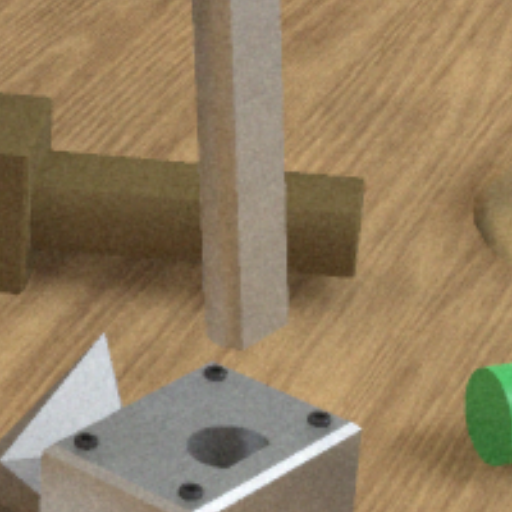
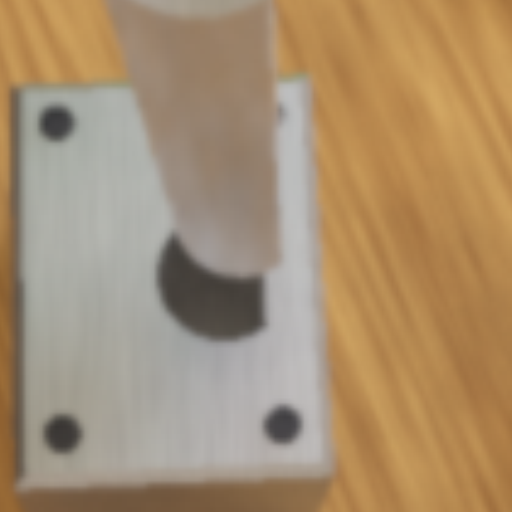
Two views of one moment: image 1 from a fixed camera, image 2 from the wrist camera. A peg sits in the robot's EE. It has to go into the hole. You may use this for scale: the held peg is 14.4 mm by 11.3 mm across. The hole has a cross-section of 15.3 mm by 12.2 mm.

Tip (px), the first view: (247, 330)
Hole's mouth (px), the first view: (228, 447)
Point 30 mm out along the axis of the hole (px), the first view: (239, 295)
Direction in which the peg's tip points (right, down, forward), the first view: [0.09, 0.85, 0.51]
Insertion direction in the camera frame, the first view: [-0.01, 0.86, 0.50]
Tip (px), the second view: (241, 207)
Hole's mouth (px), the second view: (224, 274)
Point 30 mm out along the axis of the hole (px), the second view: (229, 201)
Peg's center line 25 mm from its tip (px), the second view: (234, 154)
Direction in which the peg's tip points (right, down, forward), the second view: [0.04, 0.27, 0.96]
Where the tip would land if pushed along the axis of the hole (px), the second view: (235, 264)
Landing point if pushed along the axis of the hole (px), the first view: (239, 447)
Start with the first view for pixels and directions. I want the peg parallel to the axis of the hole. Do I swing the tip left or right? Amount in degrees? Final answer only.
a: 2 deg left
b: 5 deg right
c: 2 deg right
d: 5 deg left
d
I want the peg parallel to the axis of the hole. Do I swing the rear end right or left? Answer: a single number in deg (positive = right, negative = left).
5
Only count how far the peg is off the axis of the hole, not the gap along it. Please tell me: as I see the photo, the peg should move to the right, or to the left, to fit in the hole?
To the left
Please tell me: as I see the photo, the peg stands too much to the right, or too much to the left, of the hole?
Too much to the right
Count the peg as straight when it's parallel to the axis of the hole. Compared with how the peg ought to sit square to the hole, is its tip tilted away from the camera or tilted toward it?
Away from the camera
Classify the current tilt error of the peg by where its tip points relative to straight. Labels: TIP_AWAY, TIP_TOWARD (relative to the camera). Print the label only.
TIP_AWAY
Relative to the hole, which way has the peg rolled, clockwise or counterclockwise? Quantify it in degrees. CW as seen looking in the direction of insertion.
2 deg clockwise
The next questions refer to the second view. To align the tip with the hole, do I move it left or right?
Left
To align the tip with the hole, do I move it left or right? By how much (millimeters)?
1.4 mm left
